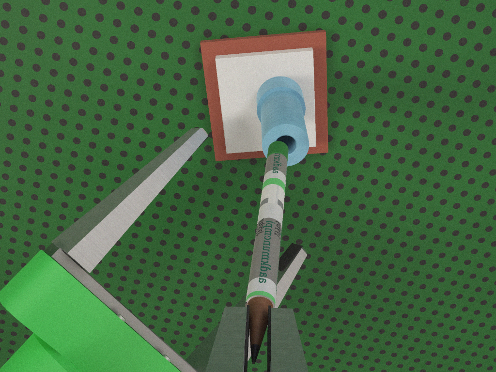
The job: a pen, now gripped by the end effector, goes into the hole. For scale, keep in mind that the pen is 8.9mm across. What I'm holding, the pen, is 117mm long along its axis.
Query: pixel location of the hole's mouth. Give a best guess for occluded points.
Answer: (285, 145)

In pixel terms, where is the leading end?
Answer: (278, 148)

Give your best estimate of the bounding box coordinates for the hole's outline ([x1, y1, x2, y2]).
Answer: [274, 135, 296, 155]

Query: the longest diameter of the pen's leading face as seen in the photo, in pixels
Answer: 16 px

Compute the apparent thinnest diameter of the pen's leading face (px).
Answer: 14 px

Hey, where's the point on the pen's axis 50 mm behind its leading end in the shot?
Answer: (270, 215)

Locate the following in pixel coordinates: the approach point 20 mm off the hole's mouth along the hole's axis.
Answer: (288, 166)

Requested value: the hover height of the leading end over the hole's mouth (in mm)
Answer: 11.6 mm

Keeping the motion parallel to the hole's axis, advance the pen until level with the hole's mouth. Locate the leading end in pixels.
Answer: (277, 137)

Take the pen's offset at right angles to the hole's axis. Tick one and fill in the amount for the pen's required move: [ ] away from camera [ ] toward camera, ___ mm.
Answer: Away from camera, 4.6 mm

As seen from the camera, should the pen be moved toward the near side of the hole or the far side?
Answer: far

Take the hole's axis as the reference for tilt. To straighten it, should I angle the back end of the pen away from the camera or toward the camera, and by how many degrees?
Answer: Toward the camera, 2 degrees

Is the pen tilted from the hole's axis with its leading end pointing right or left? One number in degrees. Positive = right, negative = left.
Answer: +6

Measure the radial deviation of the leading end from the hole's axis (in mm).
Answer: 5.7 mm
